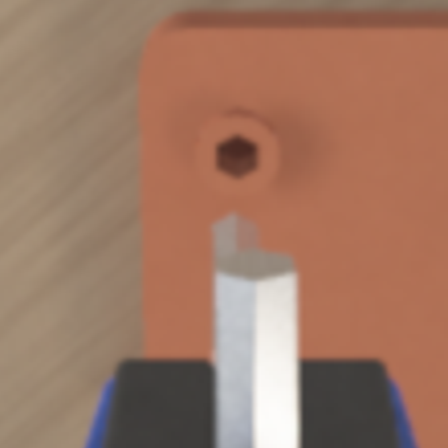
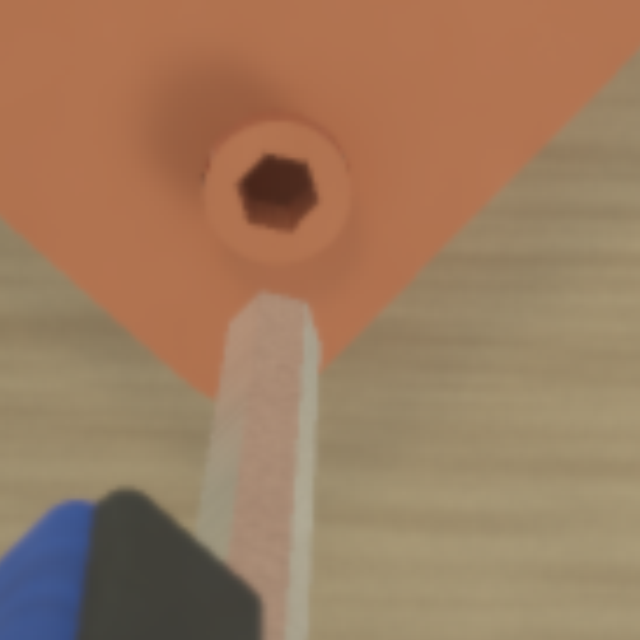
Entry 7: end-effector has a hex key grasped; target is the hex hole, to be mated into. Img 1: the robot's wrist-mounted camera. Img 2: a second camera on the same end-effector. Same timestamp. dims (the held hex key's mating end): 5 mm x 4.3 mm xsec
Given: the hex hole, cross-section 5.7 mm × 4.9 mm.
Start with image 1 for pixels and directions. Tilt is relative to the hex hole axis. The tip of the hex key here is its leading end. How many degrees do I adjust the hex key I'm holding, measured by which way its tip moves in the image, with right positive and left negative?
1.7°
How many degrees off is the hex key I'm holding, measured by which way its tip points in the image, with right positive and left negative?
-1.7°
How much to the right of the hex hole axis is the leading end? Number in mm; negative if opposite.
0.0
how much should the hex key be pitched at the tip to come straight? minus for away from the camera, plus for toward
+2.8°
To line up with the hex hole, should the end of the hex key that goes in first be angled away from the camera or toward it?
toward
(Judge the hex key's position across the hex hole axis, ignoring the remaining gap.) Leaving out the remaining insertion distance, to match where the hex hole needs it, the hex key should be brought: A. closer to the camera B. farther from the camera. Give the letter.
B
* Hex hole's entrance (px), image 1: (237, 156)
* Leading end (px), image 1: (235, 235)
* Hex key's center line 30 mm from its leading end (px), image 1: (242, 372)
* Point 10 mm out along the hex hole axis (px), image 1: (236, 189)
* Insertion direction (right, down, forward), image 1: [0.00, -0.27, 0.96]
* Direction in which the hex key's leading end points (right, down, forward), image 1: [-0.03, -0.22, 0.97]
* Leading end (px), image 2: (274, 331)
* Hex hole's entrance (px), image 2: (277, 193)
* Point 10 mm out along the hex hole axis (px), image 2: (281, 238)
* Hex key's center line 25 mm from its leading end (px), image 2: (253, 538)
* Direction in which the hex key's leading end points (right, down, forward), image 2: [0.05, -0.19, 0.98]
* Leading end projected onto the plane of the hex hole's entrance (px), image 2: (267, 203)
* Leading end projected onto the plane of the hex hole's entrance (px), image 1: (237, 148)
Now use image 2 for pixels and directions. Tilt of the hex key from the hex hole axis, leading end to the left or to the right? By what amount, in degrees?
Right, 3.2 degrees
